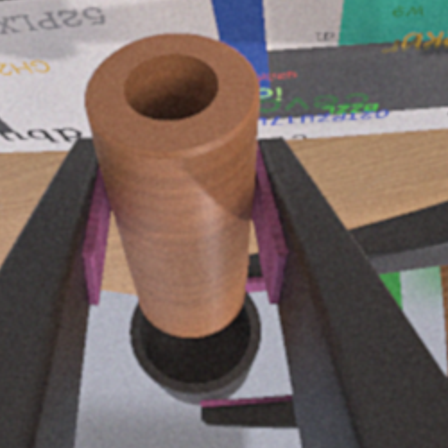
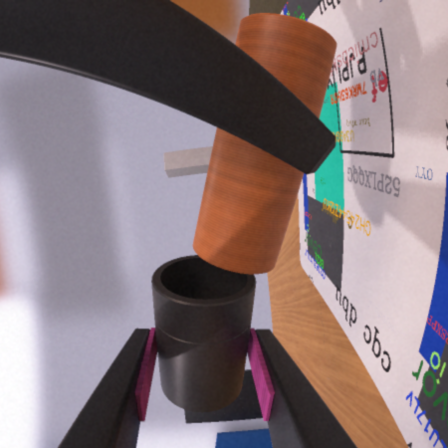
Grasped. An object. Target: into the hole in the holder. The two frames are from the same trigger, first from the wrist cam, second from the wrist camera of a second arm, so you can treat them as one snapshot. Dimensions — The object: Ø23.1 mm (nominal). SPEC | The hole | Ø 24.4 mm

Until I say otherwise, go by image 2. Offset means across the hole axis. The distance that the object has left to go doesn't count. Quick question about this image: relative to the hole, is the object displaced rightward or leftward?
It's displaced rightward.
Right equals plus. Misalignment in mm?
8 mm
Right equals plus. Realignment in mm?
-8 mm
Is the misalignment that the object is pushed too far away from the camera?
Yes
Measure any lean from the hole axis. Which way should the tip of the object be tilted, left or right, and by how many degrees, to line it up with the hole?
Right, 10 degrees
